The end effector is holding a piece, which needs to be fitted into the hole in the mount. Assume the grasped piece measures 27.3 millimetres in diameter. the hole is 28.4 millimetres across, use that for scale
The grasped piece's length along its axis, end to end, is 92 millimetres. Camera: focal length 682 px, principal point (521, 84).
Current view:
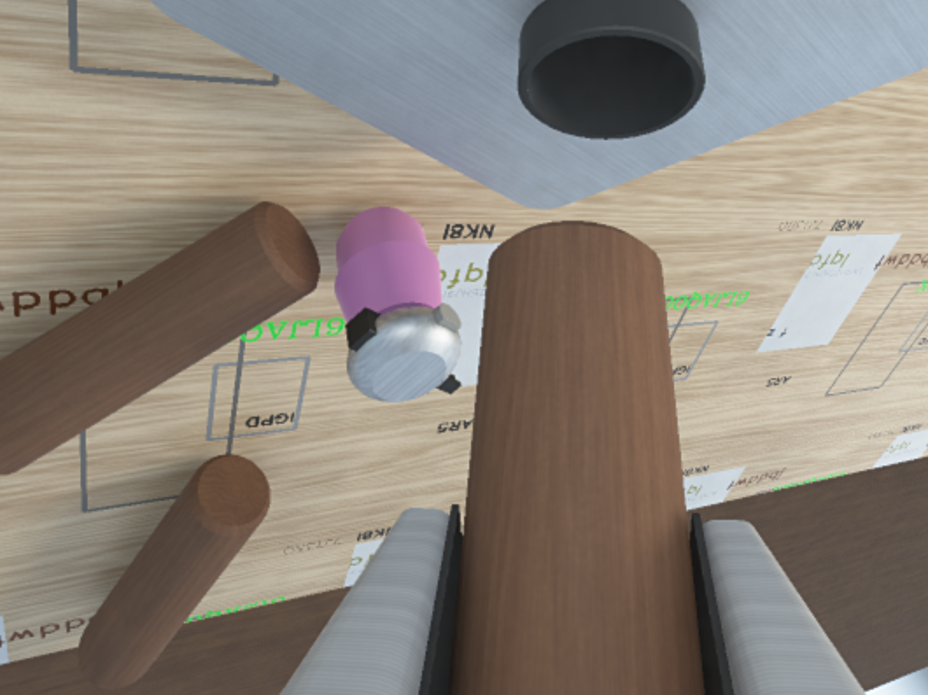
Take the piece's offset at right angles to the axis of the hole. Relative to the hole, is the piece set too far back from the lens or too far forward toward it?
Too far back from the lens, 9 mm.

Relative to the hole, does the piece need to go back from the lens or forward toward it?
Forward toward the lens, 9 mm.

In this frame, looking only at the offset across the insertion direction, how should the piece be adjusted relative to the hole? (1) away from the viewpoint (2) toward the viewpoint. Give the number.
2

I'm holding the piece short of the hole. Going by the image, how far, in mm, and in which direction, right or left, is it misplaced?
7 mm, left

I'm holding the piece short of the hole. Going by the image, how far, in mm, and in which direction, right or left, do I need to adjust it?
7 mm, right

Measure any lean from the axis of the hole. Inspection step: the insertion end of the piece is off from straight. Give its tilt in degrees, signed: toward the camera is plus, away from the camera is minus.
-6°

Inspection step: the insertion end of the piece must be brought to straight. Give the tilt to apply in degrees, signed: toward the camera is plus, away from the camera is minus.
6°

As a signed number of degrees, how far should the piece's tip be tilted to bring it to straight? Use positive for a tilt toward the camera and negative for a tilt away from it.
+6°
